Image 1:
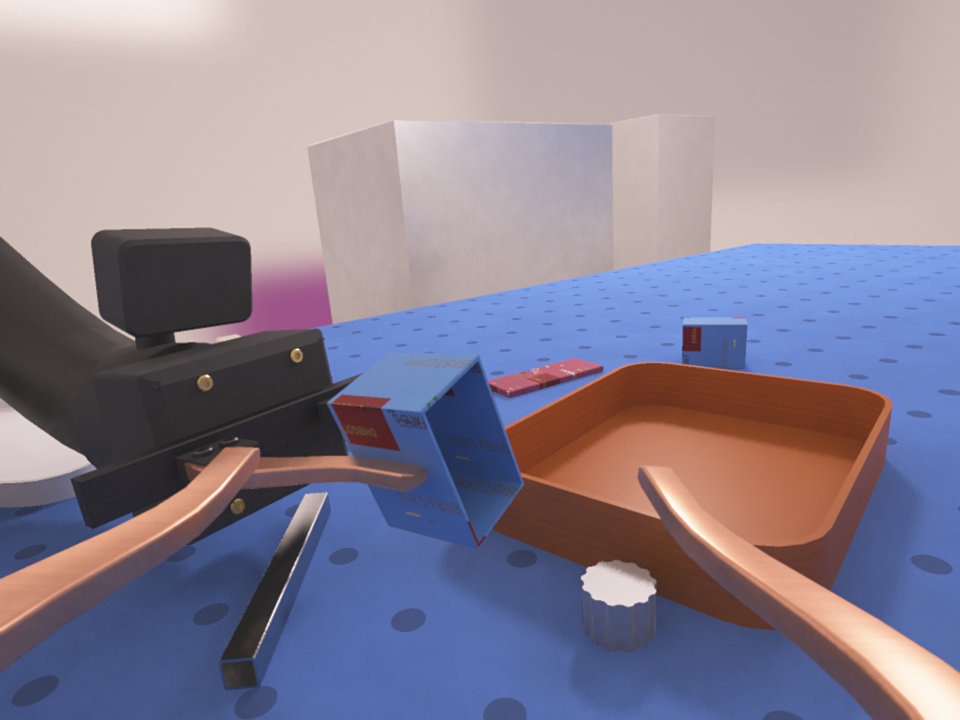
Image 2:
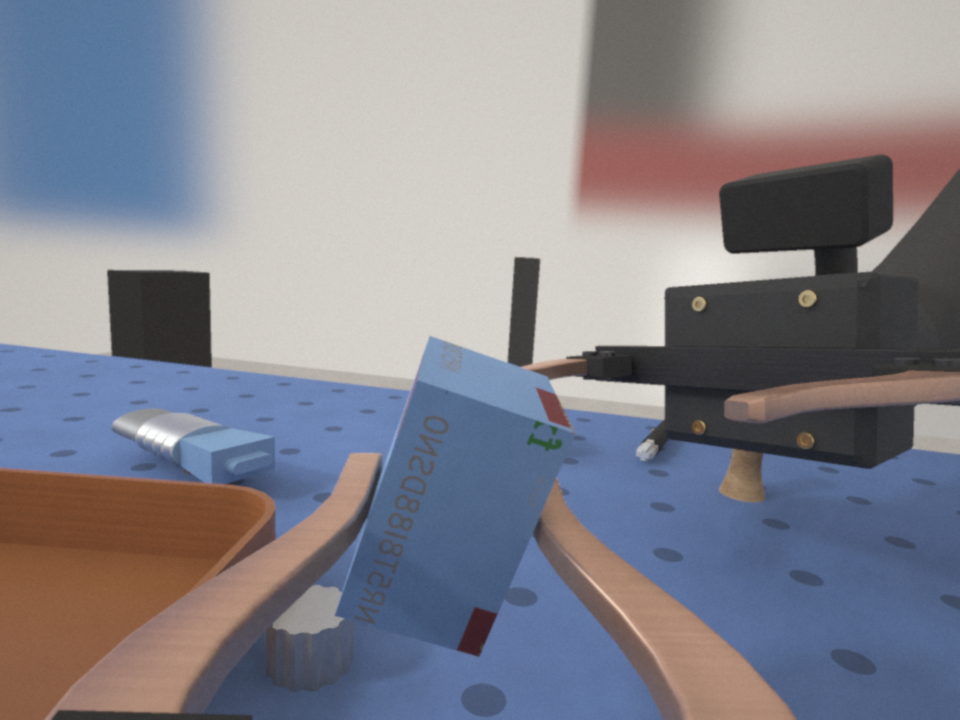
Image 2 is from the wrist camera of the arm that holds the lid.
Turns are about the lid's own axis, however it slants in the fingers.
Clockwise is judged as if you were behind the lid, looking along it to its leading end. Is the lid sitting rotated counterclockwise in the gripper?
No
